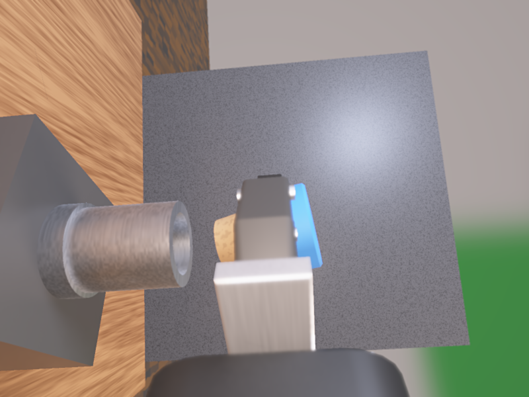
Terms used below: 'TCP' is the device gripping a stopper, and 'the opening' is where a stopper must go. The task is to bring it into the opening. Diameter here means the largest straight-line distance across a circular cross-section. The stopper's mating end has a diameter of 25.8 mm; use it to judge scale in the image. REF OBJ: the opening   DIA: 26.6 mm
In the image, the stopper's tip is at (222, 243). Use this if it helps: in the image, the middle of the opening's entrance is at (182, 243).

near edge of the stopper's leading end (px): (215, 244)
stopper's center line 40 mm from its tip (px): (311, 224)
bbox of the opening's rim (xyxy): [172, 212, 189, 274]
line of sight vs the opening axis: 75°
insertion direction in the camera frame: [-1.00, 0.07, 0.05]
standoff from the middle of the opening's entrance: 16.4 mm
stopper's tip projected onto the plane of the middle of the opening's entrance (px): (185, 246)
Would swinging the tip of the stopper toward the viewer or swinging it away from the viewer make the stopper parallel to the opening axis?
toward
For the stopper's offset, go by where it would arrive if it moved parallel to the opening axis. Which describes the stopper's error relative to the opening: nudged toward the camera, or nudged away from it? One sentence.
It's nudged away from the camera.
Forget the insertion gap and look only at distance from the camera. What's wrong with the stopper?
Too far from the camera.
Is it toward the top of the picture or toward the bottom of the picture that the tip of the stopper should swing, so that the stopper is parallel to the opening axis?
up
